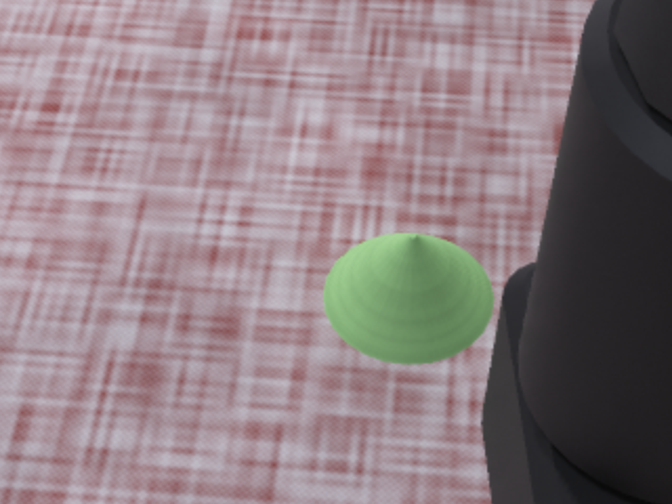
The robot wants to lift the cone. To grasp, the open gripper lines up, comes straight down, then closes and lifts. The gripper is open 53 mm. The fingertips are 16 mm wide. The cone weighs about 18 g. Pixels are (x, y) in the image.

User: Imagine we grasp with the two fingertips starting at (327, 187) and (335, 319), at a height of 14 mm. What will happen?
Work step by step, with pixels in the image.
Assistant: Way in: clear.
Between the pads: nothing. They close 2 mm to the side of it.
Answer: The fingers miss it, and close on air.
